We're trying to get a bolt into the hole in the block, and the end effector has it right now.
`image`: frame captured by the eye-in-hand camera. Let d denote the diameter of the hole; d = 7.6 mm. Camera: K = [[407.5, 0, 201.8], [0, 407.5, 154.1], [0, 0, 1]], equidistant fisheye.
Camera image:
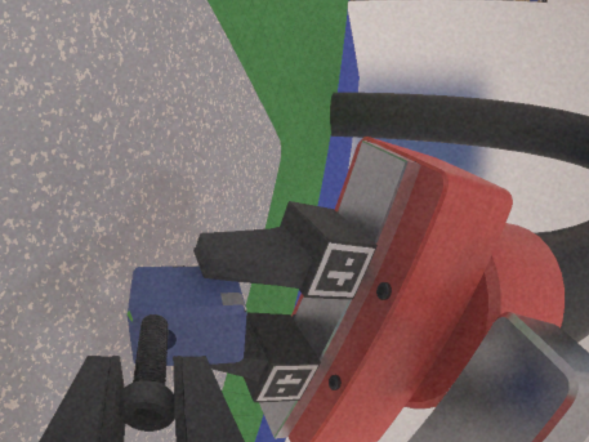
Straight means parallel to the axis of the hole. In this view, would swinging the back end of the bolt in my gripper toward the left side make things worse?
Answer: Yes
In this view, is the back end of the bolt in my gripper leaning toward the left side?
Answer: Yes
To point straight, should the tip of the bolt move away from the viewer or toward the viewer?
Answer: toward
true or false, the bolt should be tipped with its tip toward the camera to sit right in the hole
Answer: true
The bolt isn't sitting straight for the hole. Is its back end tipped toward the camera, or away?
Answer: Toward
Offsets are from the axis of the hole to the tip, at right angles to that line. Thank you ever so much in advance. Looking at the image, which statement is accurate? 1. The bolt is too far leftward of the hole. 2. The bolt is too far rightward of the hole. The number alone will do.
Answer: 1
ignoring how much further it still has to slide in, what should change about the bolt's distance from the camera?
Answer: make it farther
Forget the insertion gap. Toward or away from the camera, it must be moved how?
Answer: Away from the camera
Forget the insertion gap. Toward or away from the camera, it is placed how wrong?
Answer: Too much toward the camera
